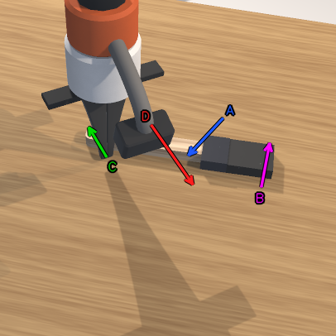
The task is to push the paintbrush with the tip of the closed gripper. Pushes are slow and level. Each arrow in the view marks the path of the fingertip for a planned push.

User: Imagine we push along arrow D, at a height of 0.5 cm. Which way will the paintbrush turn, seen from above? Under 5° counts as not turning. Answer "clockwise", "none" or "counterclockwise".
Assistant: counterclockwise
